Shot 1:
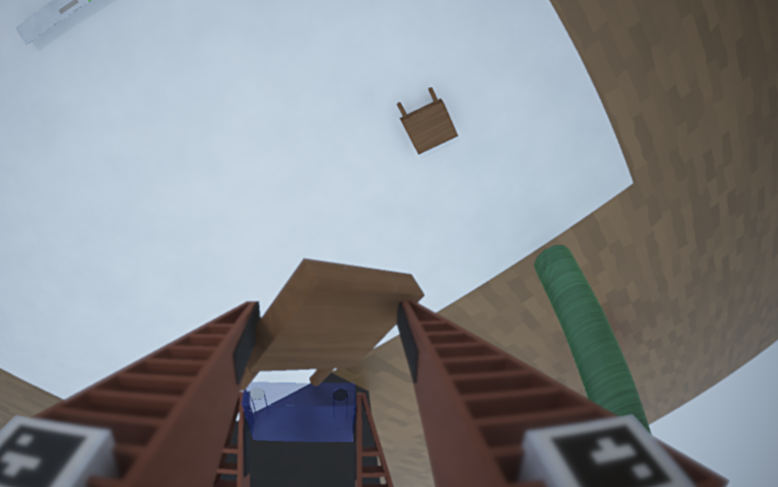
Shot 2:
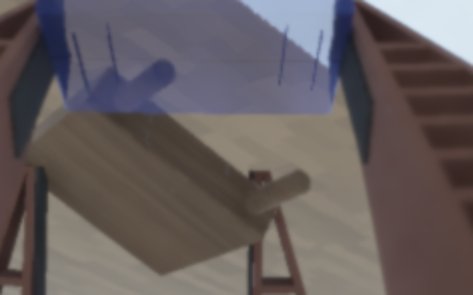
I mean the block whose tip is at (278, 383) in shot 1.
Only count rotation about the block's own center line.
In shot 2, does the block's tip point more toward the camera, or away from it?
toward
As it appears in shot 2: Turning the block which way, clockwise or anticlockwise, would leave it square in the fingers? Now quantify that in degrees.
anticlockwise, 27 degrees
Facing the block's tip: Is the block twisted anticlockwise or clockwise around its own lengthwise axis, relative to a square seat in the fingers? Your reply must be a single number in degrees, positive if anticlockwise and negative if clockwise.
-27
